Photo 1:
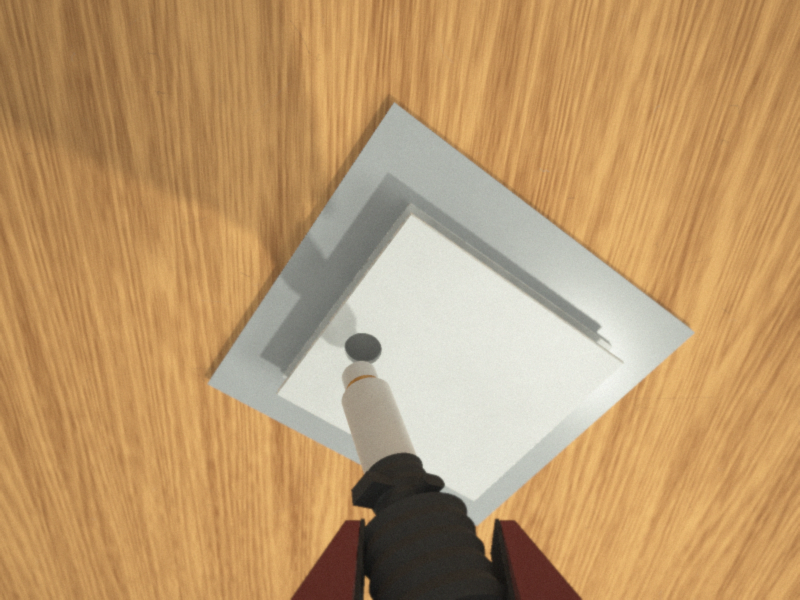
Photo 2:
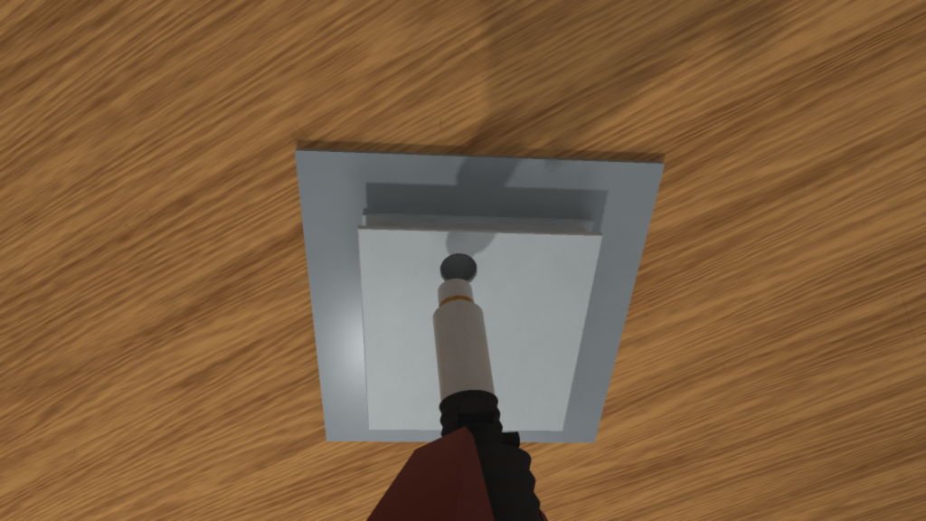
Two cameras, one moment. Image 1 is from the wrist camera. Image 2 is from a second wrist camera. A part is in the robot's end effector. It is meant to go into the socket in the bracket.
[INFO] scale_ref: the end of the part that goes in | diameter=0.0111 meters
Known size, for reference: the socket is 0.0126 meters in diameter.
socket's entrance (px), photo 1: (362, 349)
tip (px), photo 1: (358, 374)
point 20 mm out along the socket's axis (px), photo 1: (358, 384)
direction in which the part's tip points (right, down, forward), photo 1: [-0.29, -0.53, 0.80]
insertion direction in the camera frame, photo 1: [0.00, -0.44, 0.90]
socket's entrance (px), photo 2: (458, 269)
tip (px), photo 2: (454, 289)
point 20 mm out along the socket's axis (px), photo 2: (461, 301)
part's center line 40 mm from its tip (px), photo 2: (468, 406)
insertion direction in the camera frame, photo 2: [-0.03, -0.46, 0.89]
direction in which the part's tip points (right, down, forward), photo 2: [-0.09, -0.71, 0.70]
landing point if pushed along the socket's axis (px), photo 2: (453, 271)
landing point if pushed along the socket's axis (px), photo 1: (361, 353)
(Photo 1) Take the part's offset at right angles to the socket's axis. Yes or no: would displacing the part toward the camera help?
Yes
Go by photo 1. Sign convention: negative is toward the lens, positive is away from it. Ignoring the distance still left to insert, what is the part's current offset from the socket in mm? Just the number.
1.8
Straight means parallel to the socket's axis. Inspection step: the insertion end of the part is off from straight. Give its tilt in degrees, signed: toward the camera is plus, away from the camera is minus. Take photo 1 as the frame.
4.4°
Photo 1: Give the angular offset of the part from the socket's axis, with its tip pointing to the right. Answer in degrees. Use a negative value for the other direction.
-18.0
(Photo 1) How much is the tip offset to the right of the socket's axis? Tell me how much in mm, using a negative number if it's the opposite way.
-0.3
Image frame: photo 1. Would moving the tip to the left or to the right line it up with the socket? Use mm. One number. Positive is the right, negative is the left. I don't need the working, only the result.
0.3
